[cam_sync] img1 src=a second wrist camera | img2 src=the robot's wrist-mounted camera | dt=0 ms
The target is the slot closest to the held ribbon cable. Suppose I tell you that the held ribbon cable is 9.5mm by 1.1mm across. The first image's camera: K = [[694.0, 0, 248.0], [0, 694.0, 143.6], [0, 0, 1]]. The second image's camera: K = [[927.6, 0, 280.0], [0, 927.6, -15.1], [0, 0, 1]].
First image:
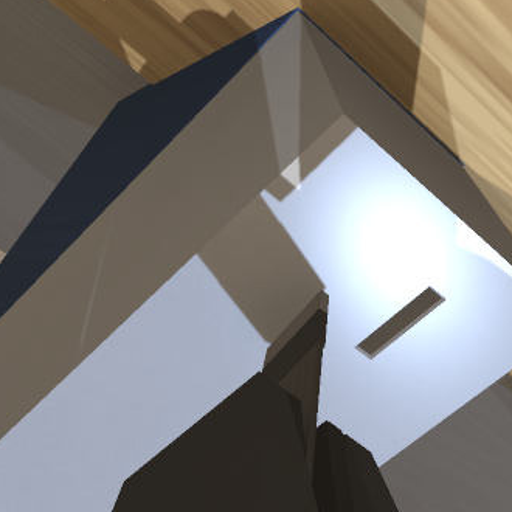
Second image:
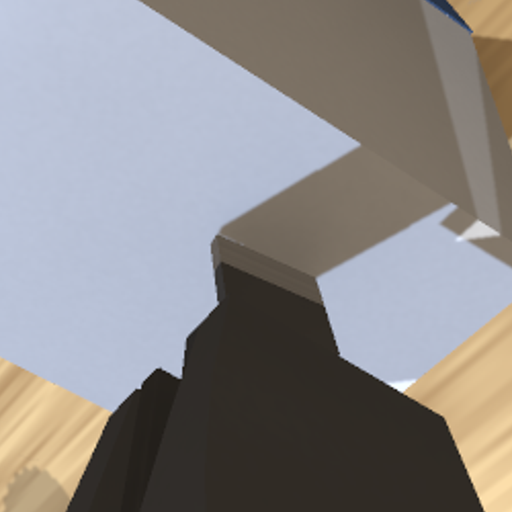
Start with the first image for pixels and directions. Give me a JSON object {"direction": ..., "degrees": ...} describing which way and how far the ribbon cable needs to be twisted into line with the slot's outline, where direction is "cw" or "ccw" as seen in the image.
{"direction": "cw", "degrees": 7}
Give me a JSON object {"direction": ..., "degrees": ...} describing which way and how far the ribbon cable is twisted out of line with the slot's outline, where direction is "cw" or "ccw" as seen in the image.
{"direction": "ccw", "degrees": 7}
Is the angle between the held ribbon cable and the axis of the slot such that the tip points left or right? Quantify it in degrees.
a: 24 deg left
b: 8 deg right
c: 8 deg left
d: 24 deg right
b
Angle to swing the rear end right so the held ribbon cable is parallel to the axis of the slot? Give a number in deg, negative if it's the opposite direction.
8
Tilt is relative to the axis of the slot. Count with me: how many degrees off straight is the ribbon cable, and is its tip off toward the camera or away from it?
12 degrees, away from the camera.
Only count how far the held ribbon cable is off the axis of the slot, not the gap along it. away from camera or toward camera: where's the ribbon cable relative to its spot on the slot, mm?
toward camera, 4.2 mm
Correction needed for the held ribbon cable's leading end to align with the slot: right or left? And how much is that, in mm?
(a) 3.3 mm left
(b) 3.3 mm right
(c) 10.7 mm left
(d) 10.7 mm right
d
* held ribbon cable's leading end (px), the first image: (297, 322)
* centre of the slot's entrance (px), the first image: (399, 323)
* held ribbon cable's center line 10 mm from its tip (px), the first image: (289, 376)
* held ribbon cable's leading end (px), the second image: (263, 261)
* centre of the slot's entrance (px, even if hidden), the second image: (263, 352)
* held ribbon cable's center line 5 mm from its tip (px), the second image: (271, 296)
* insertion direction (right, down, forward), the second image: [0.00, -0.46, 0.89]
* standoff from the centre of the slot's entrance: 0.7 mm
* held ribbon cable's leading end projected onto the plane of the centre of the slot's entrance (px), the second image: (263, 255)
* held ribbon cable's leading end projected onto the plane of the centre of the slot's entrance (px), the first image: (296, 318)
